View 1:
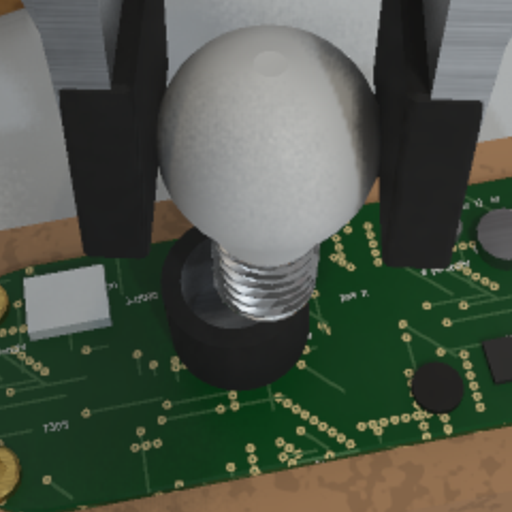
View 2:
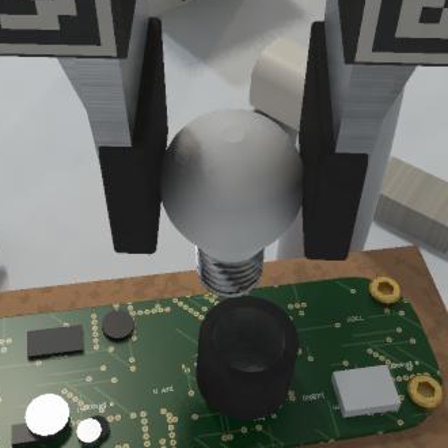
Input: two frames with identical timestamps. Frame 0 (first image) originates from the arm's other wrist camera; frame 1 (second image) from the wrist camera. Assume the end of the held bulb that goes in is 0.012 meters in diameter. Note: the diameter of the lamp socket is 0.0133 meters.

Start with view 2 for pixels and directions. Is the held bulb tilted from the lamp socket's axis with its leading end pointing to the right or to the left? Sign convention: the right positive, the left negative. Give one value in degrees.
3
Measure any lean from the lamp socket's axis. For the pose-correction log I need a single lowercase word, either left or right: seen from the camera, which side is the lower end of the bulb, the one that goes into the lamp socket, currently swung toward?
right
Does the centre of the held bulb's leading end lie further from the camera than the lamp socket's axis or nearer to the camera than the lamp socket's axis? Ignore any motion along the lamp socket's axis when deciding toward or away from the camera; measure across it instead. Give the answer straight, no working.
Further
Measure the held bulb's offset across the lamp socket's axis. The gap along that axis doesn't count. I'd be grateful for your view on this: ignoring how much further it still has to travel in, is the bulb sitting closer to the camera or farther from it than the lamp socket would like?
farther
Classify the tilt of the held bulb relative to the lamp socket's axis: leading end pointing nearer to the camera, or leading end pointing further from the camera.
Further
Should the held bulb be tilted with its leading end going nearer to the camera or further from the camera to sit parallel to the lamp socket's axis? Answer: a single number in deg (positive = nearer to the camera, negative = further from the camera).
5
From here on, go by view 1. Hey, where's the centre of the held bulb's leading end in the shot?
(265, 277)
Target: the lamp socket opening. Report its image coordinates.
(233, 278)
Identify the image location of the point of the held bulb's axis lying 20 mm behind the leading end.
(267, 173)
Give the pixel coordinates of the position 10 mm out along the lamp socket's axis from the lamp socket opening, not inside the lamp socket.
(228, 239)
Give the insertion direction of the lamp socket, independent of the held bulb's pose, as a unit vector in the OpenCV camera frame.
[0.07, 0.62, 0.78]
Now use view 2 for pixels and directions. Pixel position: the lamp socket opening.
(248, 338)
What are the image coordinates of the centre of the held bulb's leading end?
(229, 269)
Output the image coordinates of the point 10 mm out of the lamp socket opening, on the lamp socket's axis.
(253, 307)
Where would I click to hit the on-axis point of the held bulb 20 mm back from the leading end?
(231, 203)
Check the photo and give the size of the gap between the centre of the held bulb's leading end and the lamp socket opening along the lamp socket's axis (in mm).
12.2
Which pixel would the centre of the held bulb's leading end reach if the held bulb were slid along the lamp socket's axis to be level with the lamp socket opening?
(225, 308)
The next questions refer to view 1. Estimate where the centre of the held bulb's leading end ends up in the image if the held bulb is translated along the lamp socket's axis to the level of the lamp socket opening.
(269, 324)
